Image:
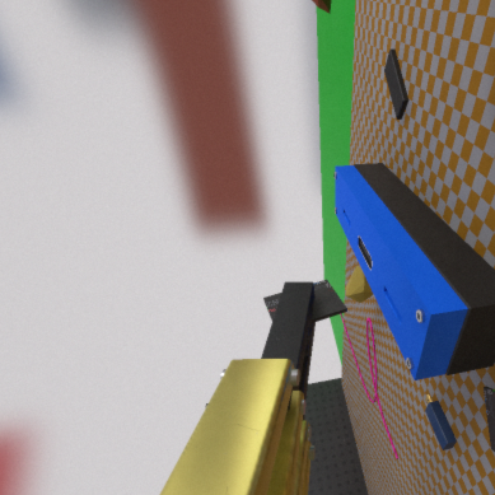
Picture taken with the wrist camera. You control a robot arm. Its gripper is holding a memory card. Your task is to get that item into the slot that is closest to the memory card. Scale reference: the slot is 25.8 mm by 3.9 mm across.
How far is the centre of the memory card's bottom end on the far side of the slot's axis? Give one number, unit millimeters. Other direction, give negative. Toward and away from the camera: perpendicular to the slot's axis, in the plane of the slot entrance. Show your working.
Leading end at (336, 294), slot at (391, 304)
Gap along the axis ≈ 27.2 mm
Pushed straight in, it lands at (390, 287)
Its miss has a component of 1.4 px nearer to the camera
Scale that way ≈ 0.65 px/mm
Offset = 1.4 / 0.65 = 2.2 mm
Answer: -2.2

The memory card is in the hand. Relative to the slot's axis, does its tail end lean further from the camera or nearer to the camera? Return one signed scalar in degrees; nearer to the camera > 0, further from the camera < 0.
8

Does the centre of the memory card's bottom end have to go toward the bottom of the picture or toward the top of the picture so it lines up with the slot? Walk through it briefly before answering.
Leading end at (336, 294), slot at (391, 304)
Gap along the axis ≈ 27.2 mm
Pushed straight in, it lands at (390, 287)
Its miss has a component of 16.8 px toward the top of the picture
Scale that way ≈ 2.02 px/mm
Offset = 16.8 / 2.02 = 8.3 mm
Answer: down

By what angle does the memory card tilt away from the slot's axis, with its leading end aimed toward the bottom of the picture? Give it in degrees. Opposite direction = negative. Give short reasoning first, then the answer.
Leading end at (336, 294)
30 mm back along its center line: (274, 313)
If it were straight, that would be at (271, 303)
The difference has a component of 10.8 px toward the bottom of the picture
At about 2.23 px/mm, that's 10.8 / 2.23 = 4.8 mm
Its tail end leans asin(4.8 / 30) = 9° that way, so its leading end points toward the top of the picture
Answer: -9

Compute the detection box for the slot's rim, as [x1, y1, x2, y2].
[383, 285, 401, 324]

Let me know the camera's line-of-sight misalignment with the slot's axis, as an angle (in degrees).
72 deg

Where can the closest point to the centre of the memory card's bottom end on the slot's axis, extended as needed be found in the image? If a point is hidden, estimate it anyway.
(338, 311)

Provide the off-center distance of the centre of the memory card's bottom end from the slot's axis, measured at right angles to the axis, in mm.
8.6 mm
